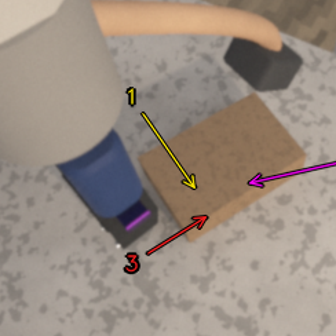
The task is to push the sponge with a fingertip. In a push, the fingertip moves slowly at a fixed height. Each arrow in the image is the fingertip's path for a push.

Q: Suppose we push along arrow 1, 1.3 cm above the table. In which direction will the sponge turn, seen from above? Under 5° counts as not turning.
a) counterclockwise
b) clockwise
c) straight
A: a
